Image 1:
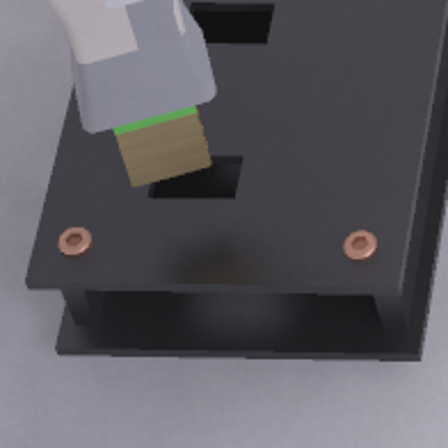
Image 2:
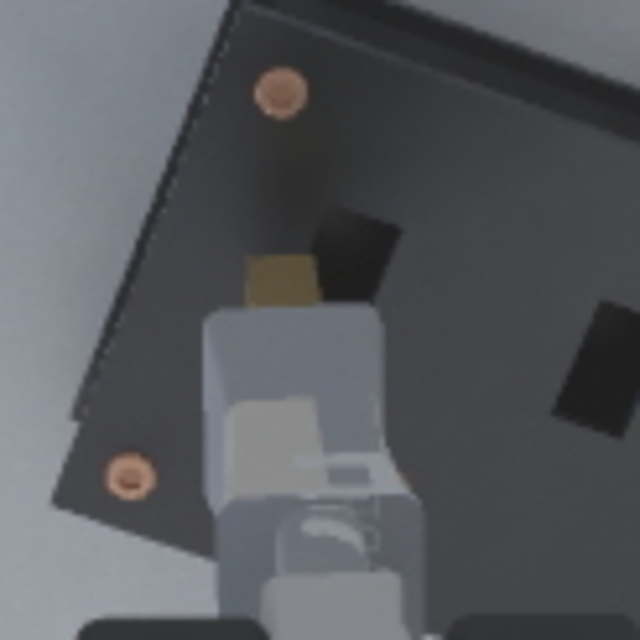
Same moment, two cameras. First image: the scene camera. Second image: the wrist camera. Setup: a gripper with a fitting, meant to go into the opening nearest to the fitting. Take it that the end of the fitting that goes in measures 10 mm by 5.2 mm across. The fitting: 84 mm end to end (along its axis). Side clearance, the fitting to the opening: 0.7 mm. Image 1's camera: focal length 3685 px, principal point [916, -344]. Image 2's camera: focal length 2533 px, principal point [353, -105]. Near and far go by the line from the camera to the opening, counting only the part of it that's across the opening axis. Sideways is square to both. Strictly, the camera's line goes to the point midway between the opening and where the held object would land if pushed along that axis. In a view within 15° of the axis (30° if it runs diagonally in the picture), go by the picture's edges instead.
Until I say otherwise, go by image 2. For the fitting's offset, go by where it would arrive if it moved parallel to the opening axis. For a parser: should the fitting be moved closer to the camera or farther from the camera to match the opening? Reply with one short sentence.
It should be moved farther from the camera.
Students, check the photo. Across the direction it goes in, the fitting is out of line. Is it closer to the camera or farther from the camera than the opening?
Closer
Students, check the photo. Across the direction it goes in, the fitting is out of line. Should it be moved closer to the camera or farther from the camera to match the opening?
Farther
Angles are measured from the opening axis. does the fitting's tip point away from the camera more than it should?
no
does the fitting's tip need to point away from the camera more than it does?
yes
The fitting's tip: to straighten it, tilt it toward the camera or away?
Away, by 2°.
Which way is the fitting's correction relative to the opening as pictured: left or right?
Right
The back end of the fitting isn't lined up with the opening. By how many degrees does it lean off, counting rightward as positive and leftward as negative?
+5°
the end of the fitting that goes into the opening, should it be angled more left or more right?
right
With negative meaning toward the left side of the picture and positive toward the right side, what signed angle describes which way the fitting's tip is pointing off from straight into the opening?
-5°
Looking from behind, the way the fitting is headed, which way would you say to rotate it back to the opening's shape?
Clockwise.
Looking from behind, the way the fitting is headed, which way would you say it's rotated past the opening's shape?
Counterclockwise.
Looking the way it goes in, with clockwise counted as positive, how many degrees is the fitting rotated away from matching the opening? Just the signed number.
-21
